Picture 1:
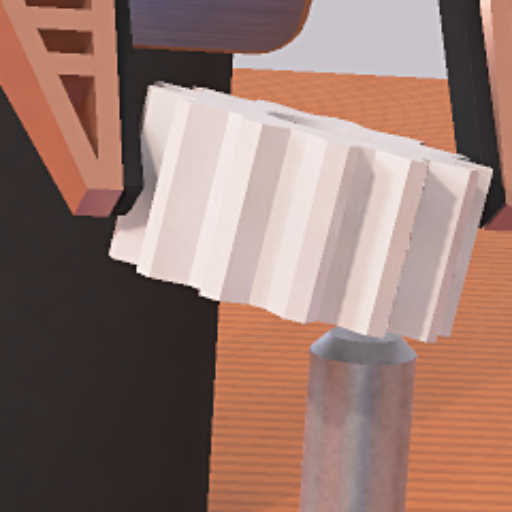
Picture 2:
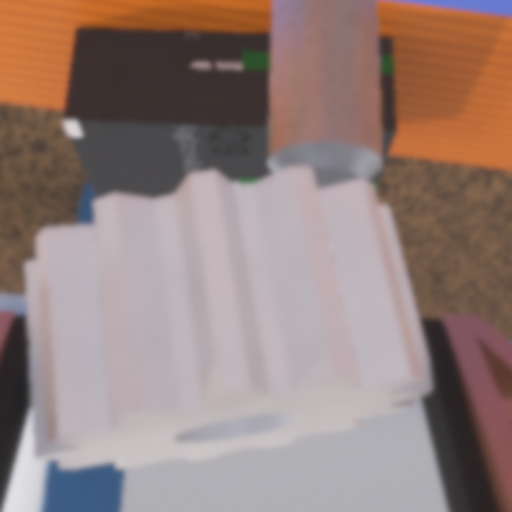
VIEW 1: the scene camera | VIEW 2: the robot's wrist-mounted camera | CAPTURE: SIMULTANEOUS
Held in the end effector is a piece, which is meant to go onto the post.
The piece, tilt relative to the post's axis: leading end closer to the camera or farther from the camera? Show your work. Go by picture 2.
If it were straight, the piece would be seen about 73° from end-on
It's seen about 71° from end-on
Its rear end leans 73 - 71 = 2° closer to the camera, so its leading end points farther from the camera
Answer: Farther

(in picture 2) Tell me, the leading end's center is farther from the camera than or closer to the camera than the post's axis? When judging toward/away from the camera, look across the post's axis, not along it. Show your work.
Picture 2: leading end at [210, 244], post at [325, 182]
Picture 1: leading end at [279, 293], post at [364, 333]
Let g be the gap along the axis, d the offset away from picture 2's camera, and s the offset to the right in picture 2
s ≈ -10.0 mm
In picture 2 it looks 5.6 mm out along the axis: 0.93 g + 0.36 d + 0.02 s = 5.6
In picture 1 it looks 3.2 mm out along the axis: 0.97 g - 0.22 d + 0.08 s = 3.2
Solving: g = 4.9 mm, d = 3.4 mm
Answer: Farther

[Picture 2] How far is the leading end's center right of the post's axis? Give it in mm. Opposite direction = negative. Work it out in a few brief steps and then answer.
Leading end at [210, 244], post at [325, 182]
Gap along the axis ≈ 4.9 mm
Pushed straight on, it lands at [213, 192]
Its miss has a component of 110.8 px left
Scale that way ≈ 11.13 px/mm
Offset = 110.8 / 11.13 = 10.0 mm
Answer: -10.0

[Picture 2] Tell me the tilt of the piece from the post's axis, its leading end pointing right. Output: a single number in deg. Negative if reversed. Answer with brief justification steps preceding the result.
Leading end at [210, 244]
10 mm back along its center line: [228, 356]
If it were straight, that would be at [204, 358]
The difference has a component of 23.8 px right
At about 11.88 px/mm, that's 23.8 / 11.88 = 2.0 mm
Its rear end leans asin(2.0 / 10) = 12° that way, so its leading end points left
Answer: -12
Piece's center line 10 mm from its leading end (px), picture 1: [305, 187]
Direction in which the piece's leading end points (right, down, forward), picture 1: [-0.24, 0.95, 0.18]
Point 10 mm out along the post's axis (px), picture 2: [325, 294]
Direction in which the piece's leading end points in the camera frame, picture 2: [-0.16, -0.86, 0.48]
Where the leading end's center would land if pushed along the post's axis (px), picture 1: [276, 345]

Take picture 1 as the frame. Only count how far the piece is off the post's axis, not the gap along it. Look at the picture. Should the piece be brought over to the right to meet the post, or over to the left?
right

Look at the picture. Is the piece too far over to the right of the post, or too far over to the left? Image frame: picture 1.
left
